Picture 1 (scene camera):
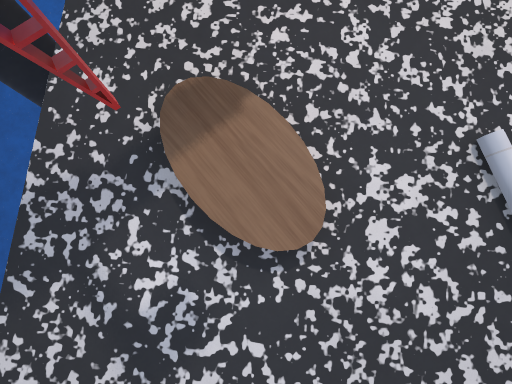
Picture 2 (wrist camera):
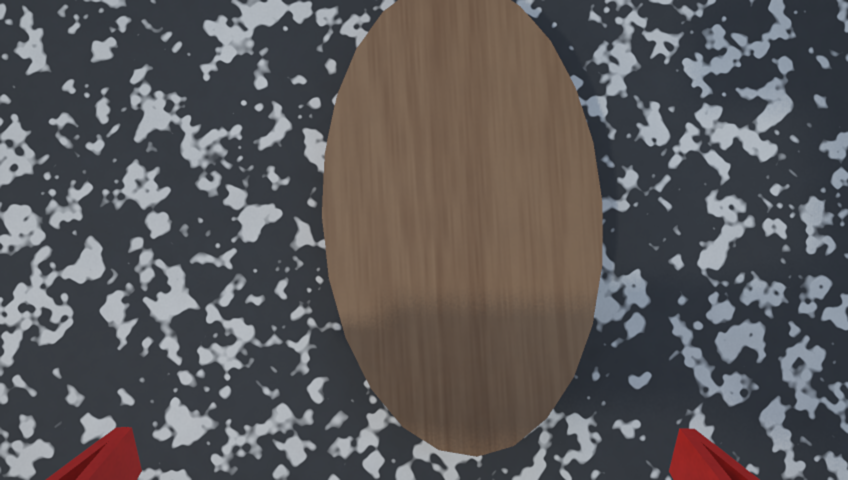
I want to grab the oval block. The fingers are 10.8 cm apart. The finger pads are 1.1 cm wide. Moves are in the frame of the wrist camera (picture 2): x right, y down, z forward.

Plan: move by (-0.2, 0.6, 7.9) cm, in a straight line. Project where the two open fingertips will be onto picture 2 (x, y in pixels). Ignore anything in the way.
(258, 373) and (559, 374)

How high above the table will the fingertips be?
-2.0 cm

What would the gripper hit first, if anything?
The table
